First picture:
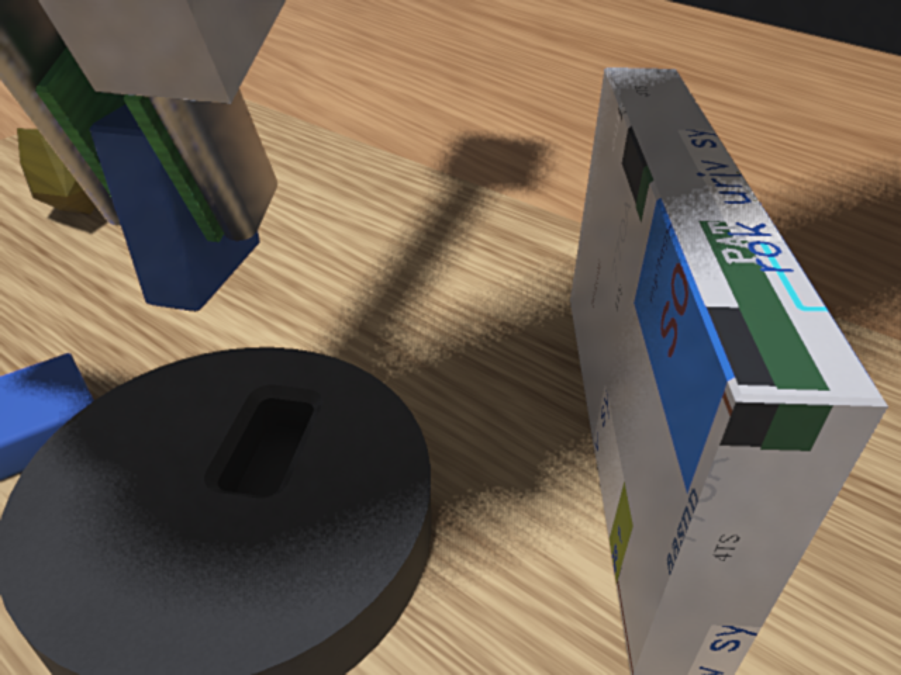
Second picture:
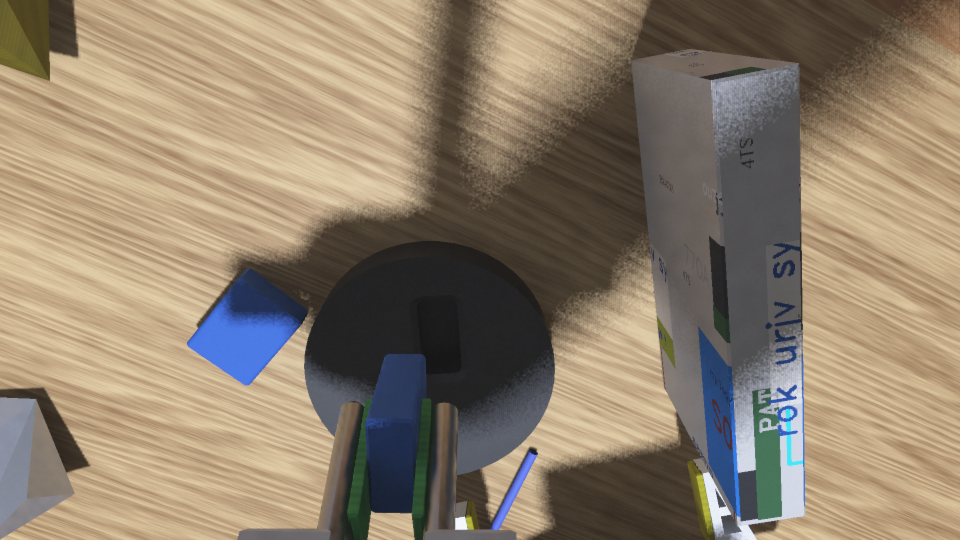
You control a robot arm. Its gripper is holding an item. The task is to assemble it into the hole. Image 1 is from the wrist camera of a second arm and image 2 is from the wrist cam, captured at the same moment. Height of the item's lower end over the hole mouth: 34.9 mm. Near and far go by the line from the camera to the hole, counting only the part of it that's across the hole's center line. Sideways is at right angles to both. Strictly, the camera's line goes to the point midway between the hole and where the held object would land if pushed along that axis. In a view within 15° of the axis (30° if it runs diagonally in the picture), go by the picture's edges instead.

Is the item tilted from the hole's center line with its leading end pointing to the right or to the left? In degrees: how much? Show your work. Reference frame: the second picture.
Leading end at (406, 394)
20 mm back along its center line: (396, 443)
If it were straight, that would be at (398, 445)
The difference has a component of 1.5 px to the left
At about 4.75 px/mm, that's 1.5 / 4.75 = 0.3 mm
Its back end leans asin(0.3 / 20) = 1° that way, so its leading end points to the right
Final answer: Right, 1 degree

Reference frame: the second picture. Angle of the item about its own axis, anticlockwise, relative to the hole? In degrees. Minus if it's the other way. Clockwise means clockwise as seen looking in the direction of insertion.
-4

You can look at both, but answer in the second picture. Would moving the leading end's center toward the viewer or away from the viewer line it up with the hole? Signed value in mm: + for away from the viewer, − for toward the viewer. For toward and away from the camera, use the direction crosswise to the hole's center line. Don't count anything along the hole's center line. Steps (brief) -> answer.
The second picture: leading end at (406, 394), hole at (439, 340)
The first picture: leading end at (206, 272), hole at (266, 436)
Let g be the gap along the axis, d the offset away from the second picture's camera, and s the offset to the right in the second picture
s ≈ -6.7 mm
In the second picture it looks 13.6 mm out along the axis: 0.45 g + 0.89 d + 0.03 s = 13.6
In the first picture it looks 28.8 mm out along the axis: 0.7 g - 0.54 d - 0.47 s = 28.8
Solving: g = 35.0 mm, d = -2.2 mm
Final answer: 2.2

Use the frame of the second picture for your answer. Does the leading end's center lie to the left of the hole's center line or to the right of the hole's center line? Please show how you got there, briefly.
Leading end at (406, 394), hole at (439, 340)
Gap along the axis ≈ 34.9 mm
Pushed straight in, it lands at (417, 330)
Its miss has a component of 23.1 px to the left
Scale that way ≈ 3.45 px/mm
Offset = 23.1 / 3.45 = 6.7 mm
Final answer: Left
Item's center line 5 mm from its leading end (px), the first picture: (200, 246)
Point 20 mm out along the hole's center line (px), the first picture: (249, 358)
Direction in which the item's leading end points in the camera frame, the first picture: [0.00, 0.79, 0.62]
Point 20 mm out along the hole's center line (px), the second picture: (436, 375)
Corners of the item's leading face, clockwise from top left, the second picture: (386, 355), (423, 355), (425, 433), (390, 432)
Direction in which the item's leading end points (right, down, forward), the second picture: [0.00, -0.33, 0.94]
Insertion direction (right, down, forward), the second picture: [-0.01, -0.36, 0.93]
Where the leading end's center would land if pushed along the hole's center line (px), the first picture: (243, 419)
